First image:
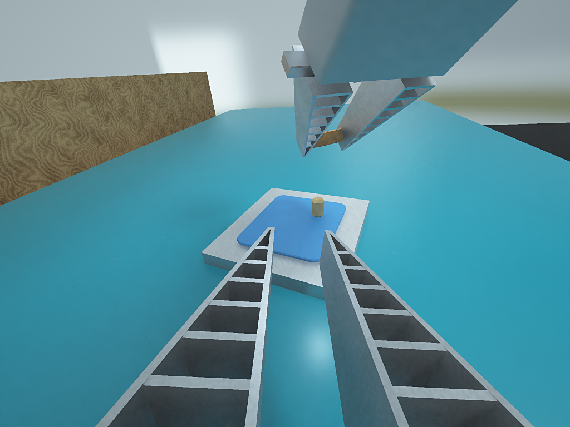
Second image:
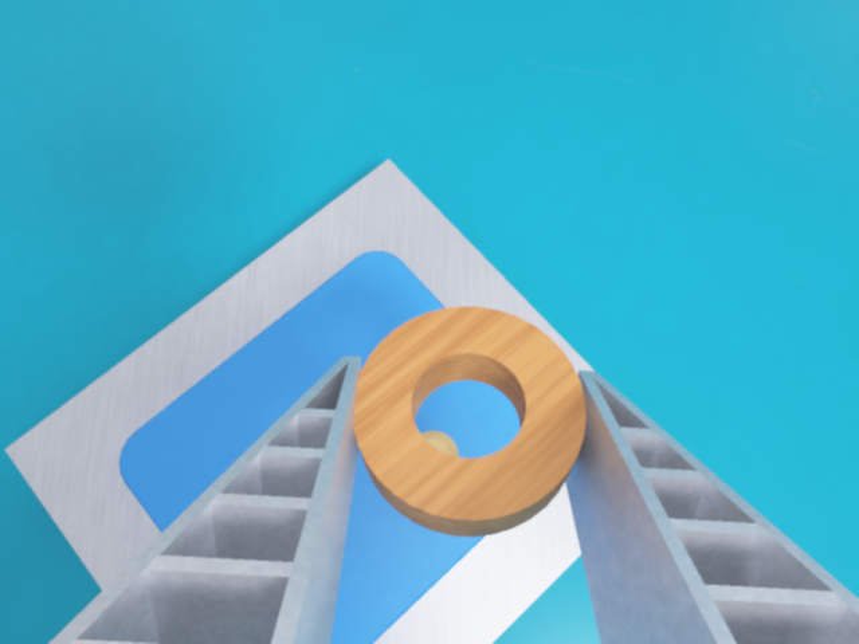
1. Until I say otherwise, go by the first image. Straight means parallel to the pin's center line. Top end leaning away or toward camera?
away
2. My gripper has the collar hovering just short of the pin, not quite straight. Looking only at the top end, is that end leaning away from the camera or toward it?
Away from the camera.
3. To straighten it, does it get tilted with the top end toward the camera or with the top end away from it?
Top toward
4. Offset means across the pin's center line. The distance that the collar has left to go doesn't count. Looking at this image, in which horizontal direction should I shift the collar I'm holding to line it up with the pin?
To the left.
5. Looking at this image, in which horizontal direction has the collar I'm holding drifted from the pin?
To the right.
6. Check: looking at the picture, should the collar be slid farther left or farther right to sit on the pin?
Farther left
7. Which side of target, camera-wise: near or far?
Far.
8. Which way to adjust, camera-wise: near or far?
Near.
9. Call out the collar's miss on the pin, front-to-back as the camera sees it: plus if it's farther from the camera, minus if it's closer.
+1.7 mm
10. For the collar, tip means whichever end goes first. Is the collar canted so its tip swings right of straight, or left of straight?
Right
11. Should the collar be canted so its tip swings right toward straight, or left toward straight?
Left
